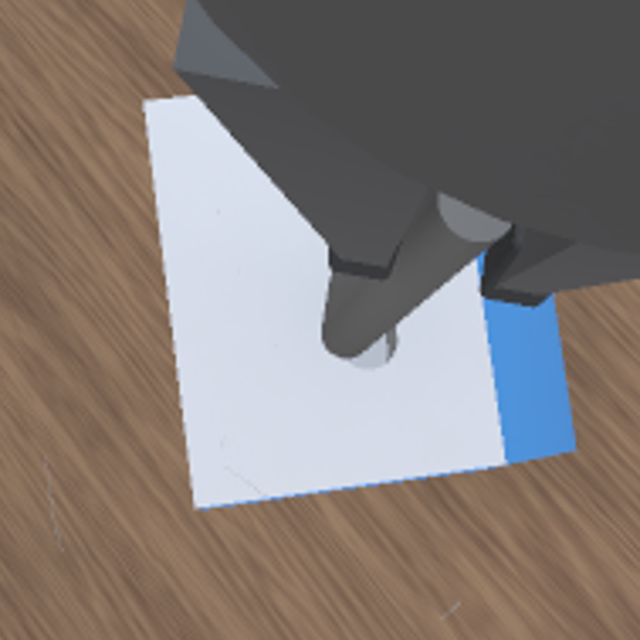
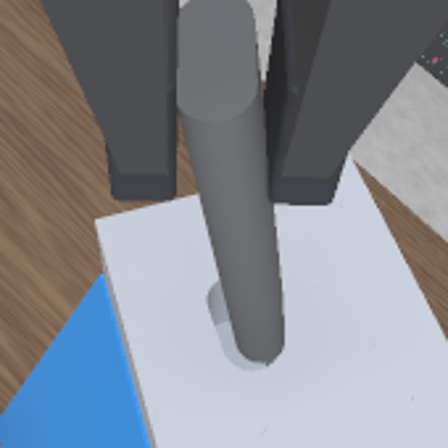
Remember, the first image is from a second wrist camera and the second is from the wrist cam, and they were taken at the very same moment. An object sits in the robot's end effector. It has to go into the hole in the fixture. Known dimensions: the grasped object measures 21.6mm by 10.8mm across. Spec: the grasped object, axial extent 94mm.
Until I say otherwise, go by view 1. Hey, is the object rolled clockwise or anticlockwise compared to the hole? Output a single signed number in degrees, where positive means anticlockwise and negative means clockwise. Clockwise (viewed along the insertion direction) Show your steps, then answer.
Across its tip, its midline runs from (325, 304) to (374, 314)
Matched to the hole, that would run from (325, 311) to (374, 306)
So it's rolled about 18° clockwise
Final answer: -18
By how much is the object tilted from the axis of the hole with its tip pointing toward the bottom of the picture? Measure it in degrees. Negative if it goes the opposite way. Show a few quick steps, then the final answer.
Tip at (349, 309)
50 mm back along its center line: (405, 248)
If it were straight, that would be at (365, 265)
The difference has a component of 18.0 px toward the top of the picture
At about 5.88 px/mm, that's 18.0 / 5.88 = 3.1 mm
Its back end leans asin(3.1 / 50) = 4° that way, so its tip points toward the bottom of the picture
Final answer: 4
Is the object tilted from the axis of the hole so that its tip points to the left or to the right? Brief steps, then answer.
Tip at (349, 309)
50 mm back along its center line: (405, 248)
If it were straight, that would be at (365, 265)
The difference has a component of 40.3 px to the right
At about 5.9 px/mm, that's 40.3 / 5.9 = 6.8 mm
Its back end leans asin(6.8 / 50) = 8° that way, so its tip points to the left
Final answer: Left
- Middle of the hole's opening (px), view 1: (364, 315)
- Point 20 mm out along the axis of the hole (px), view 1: (371, 301)
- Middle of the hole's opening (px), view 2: (242, 321)
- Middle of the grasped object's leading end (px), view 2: (259, 315)
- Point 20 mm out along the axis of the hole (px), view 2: (246, 279)
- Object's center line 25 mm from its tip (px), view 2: (251, 268)
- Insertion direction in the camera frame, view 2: [0.05, 0.60, 0.80]
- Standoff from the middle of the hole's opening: 3.9 mm
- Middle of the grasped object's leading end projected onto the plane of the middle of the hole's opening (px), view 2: (258, 322)
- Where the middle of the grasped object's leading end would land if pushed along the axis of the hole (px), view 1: (349, 311)
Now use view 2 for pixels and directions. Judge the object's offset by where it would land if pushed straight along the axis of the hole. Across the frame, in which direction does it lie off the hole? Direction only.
right
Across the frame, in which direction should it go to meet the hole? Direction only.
left
